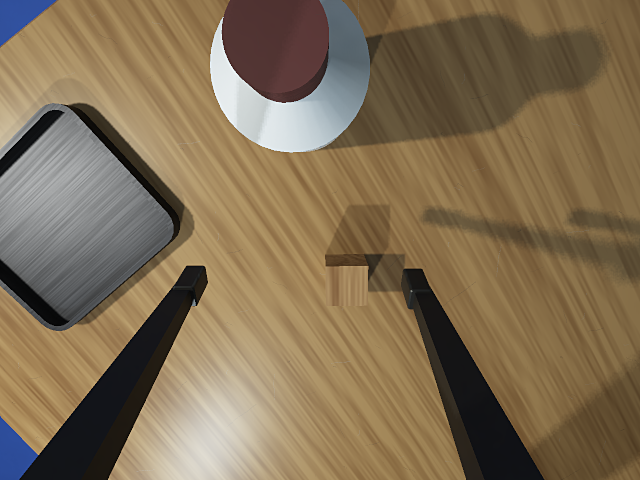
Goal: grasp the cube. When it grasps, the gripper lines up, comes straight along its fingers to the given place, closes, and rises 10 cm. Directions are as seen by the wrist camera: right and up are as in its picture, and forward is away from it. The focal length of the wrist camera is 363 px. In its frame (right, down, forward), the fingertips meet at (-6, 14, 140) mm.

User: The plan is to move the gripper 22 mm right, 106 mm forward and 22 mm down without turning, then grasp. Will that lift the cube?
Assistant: Yes.

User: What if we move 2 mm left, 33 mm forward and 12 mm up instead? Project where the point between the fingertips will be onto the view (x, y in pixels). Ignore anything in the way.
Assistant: (302, 244)

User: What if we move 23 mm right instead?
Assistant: (364, 275)
